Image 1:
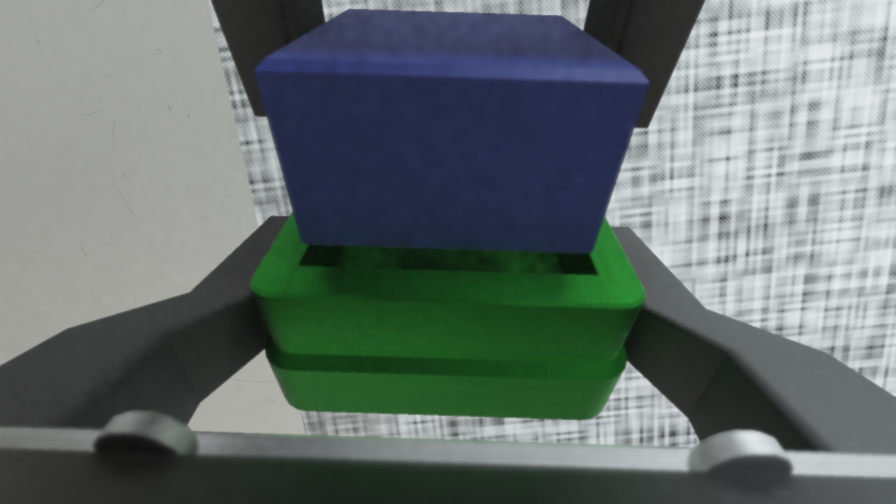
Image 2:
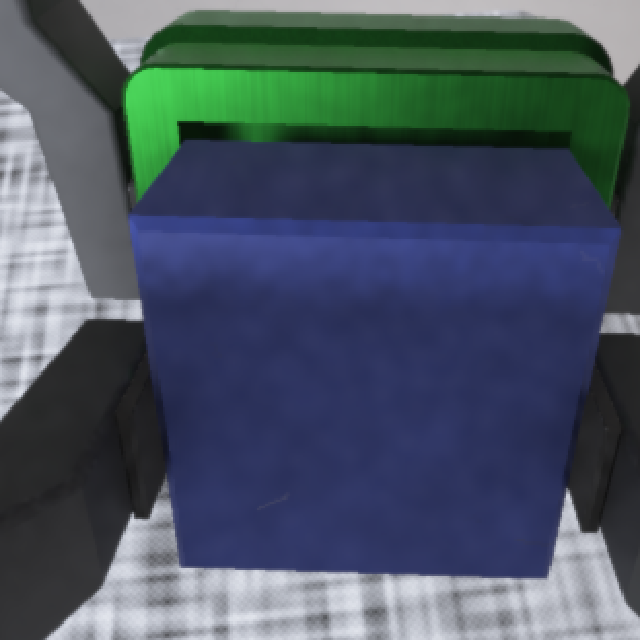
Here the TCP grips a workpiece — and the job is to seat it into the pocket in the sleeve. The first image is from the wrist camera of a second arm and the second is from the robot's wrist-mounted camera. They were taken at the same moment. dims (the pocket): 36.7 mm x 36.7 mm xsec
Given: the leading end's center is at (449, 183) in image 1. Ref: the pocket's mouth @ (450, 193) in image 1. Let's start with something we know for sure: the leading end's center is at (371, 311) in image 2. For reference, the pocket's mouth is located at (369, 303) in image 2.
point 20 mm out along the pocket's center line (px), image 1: (455, 55)
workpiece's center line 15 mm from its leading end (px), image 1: (452, 81)
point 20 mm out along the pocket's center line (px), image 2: (365, 411)
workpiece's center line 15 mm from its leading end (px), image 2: (368, 390)
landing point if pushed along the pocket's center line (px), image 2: (371, 303)
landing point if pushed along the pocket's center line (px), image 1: (449, 194)

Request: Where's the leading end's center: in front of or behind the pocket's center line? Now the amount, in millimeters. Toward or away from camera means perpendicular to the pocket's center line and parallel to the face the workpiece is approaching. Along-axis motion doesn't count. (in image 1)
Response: 0 mm

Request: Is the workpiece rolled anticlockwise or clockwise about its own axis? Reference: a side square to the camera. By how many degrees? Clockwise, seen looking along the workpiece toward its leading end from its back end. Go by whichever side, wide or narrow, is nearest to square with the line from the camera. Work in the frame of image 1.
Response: 0 degrees

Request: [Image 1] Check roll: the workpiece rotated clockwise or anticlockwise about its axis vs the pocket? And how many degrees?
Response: 0 degrees

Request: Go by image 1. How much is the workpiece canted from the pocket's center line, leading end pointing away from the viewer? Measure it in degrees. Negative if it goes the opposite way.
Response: 0

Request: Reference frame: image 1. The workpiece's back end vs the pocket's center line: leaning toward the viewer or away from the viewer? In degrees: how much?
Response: 0 degrees

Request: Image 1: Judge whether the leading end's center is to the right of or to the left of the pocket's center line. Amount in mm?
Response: 0 mm
